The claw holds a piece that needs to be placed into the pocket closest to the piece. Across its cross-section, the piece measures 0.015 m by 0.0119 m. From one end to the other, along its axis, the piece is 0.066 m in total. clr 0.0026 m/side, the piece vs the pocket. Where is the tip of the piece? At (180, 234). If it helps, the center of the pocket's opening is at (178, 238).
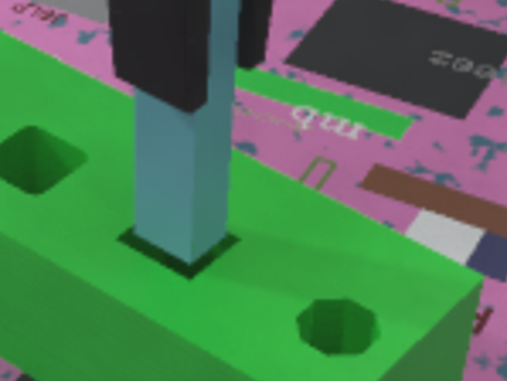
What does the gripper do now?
It's lined up and straight, so slide it straight in.
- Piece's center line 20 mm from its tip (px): (182, 157)
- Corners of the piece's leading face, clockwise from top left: (134, 233), (170, 205), (226, 235), (190, 264)
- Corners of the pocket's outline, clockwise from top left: (114, 238), (166, 198), (241, 239), (190, 281)
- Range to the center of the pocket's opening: 34.5 cm
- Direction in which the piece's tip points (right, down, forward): [-0.01, 0.67, 0.75]
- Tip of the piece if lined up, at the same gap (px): (178, 232)
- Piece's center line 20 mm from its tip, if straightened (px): (182, 157)
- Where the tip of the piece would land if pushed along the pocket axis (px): (180, 241)
